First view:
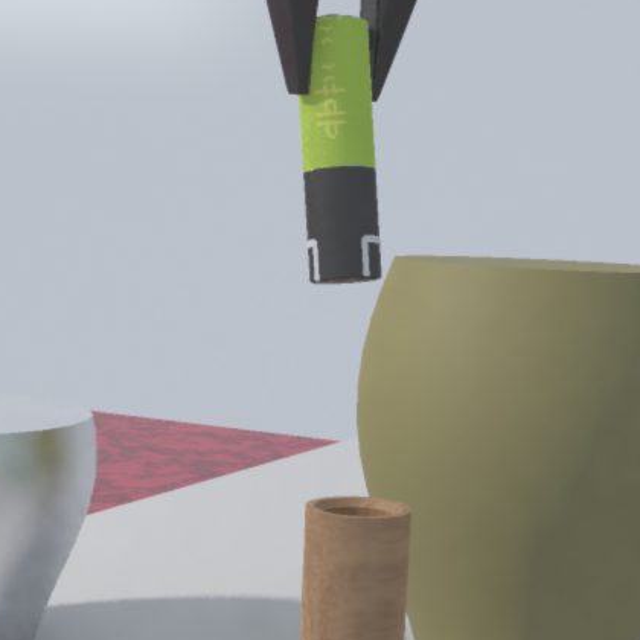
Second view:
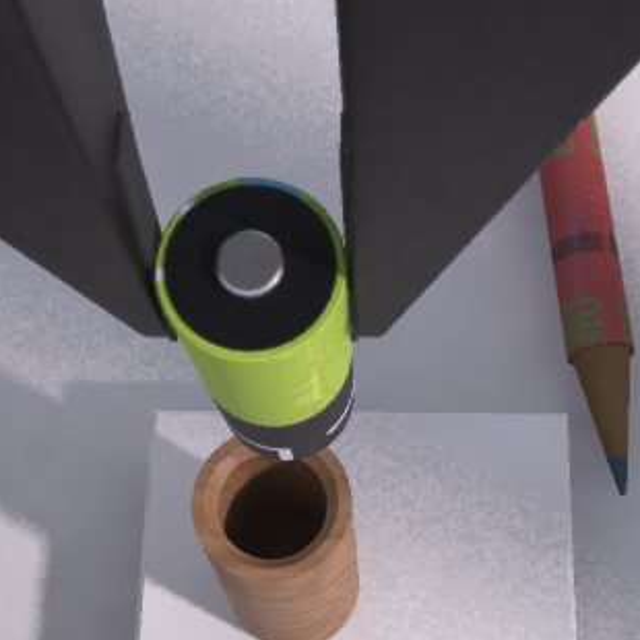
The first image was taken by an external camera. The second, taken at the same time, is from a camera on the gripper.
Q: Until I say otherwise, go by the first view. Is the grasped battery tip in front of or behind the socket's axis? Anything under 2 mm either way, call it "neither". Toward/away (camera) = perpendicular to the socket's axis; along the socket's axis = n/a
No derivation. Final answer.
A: In front
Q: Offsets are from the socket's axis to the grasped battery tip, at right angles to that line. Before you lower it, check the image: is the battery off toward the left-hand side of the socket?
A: Yes
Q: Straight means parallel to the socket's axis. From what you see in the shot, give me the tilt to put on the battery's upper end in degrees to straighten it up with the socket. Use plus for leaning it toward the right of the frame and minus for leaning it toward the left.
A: 6.1°
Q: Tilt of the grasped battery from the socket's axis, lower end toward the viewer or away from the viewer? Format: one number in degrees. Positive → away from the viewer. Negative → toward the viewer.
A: -6.6
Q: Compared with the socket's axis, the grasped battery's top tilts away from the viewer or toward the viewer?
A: Away
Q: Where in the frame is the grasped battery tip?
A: (345, 281)
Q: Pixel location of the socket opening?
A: (358, 506)
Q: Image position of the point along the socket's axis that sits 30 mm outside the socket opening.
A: (365, 360)
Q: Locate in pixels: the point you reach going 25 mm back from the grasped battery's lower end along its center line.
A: (338, 153)
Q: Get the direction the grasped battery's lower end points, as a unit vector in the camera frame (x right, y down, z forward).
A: [0.06, 1.00, 0.07]
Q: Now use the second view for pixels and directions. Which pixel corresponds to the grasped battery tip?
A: (287, 394)
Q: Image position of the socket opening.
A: (271, 502)
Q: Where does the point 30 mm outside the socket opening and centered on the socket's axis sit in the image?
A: (252, 433)
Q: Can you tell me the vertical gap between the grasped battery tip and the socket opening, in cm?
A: 4.58 cm
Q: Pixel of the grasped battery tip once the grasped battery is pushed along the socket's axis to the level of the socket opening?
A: (309, 508)
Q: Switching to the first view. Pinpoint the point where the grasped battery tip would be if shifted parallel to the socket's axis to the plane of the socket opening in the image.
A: (335, 508)
